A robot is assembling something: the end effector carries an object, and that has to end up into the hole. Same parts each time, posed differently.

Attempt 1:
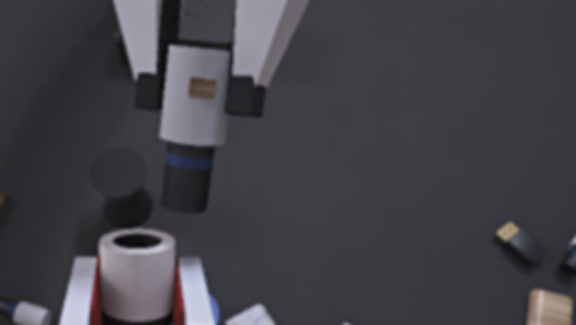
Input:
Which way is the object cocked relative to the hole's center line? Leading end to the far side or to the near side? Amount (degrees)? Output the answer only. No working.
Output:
0 degrees

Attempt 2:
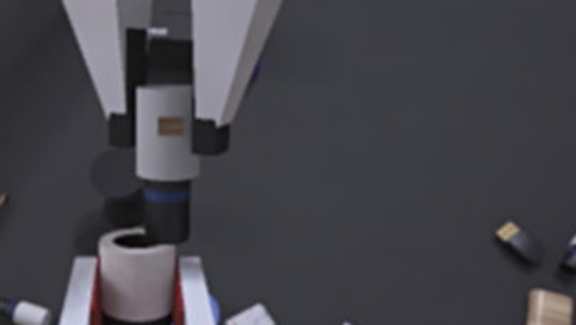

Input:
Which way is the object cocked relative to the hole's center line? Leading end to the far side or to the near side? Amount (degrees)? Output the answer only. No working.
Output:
0 degrees

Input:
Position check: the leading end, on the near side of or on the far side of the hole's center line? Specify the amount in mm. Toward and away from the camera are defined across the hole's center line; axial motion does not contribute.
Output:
Far side, 2.1 mm

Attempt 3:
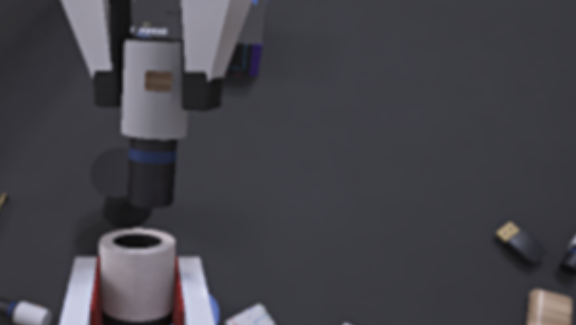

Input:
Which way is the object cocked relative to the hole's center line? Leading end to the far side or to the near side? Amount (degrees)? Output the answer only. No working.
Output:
0 degrees

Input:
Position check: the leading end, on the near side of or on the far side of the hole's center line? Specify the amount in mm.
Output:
Near side, 0.4 mm

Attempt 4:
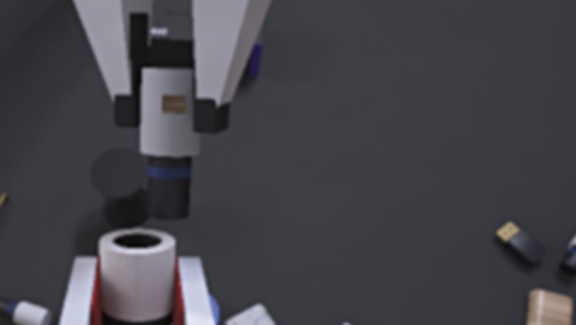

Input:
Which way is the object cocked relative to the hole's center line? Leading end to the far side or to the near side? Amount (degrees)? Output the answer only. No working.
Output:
Near side, 2 degrees

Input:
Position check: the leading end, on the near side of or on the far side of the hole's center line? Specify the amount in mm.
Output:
Far side, 11.1 mm

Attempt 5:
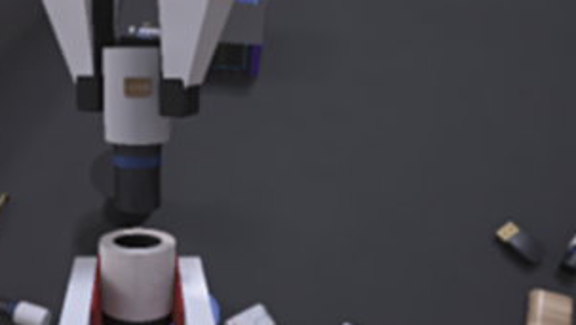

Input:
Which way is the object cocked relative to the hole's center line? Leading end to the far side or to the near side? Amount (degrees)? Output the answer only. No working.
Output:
0 degrees

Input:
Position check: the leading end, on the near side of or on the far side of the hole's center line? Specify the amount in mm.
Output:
0.0 mm

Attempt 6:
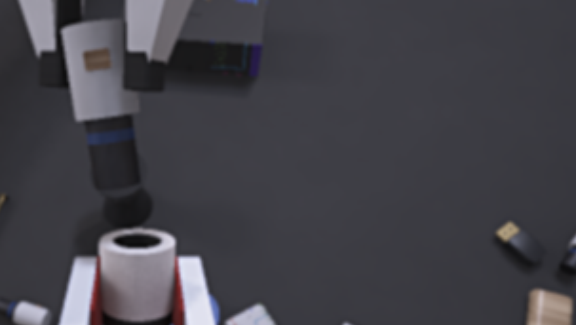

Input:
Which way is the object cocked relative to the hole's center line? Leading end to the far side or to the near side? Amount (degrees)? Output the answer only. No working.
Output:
Near side, 6 degrees

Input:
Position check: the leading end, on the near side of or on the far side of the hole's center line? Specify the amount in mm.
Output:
Far side, 0.2 mm

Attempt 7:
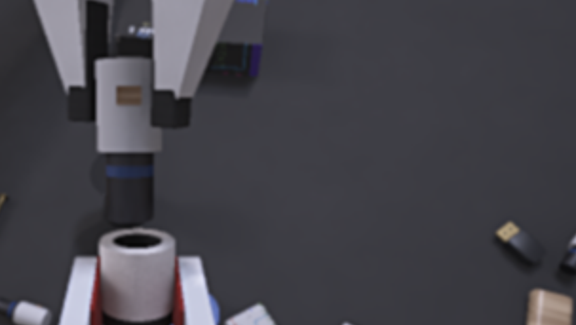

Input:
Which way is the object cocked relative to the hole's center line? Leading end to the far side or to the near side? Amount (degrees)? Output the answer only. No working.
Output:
Near side, 7 degrees

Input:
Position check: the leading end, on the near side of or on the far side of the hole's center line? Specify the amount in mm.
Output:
Near side, 2.3 mm
